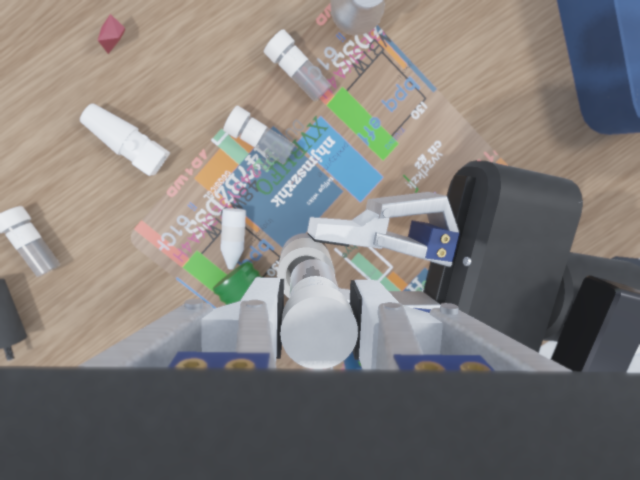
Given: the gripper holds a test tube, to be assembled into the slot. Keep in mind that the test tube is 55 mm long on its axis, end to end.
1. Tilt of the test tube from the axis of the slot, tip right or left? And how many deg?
0°
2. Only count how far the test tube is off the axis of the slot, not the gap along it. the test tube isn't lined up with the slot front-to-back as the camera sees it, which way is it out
forward, toward the camera
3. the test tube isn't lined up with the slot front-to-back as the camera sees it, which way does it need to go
back, away from the camera
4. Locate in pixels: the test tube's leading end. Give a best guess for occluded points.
(312, 280)
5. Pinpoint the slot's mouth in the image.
(306, 275)
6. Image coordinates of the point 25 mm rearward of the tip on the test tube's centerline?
(315, 299)
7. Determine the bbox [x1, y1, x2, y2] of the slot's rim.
[285, 255, 326, 295]
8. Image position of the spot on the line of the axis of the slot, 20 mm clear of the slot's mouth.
(306, 288)
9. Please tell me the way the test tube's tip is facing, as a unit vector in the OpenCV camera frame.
[-0.05, -0.19, 0.98]
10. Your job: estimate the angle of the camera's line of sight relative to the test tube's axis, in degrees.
16°
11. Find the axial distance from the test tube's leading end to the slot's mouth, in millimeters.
23.4 mm
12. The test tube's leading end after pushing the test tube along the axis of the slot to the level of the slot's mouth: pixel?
(311, 266)
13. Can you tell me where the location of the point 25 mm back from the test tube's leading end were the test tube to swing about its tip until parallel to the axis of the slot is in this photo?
(314, 299)
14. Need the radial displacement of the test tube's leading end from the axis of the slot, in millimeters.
5.1 mm
